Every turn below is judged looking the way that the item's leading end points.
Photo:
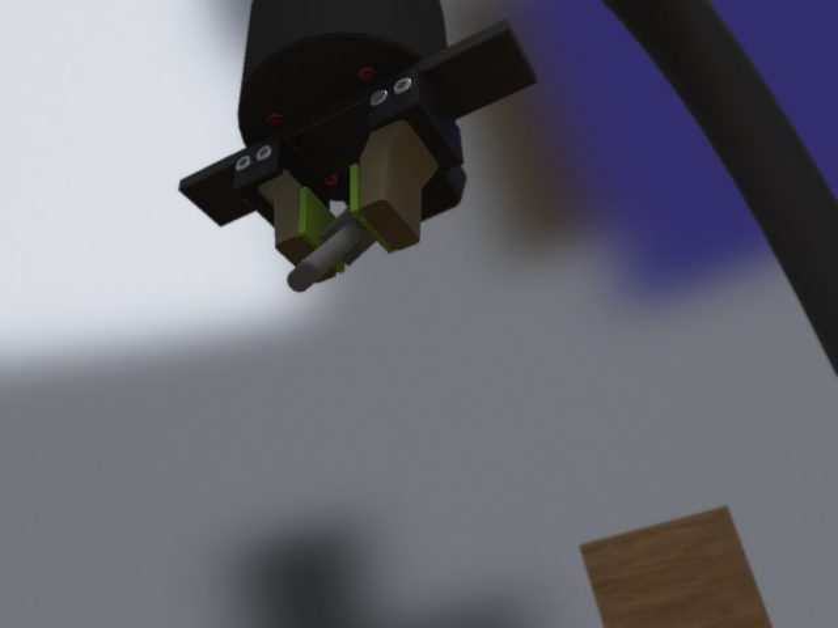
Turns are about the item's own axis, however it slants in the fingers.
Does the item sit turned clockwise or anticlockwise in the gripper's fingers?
Clockwise

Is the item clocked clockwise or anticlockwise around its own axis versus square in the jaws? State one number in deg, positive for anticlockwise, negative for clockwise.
-19
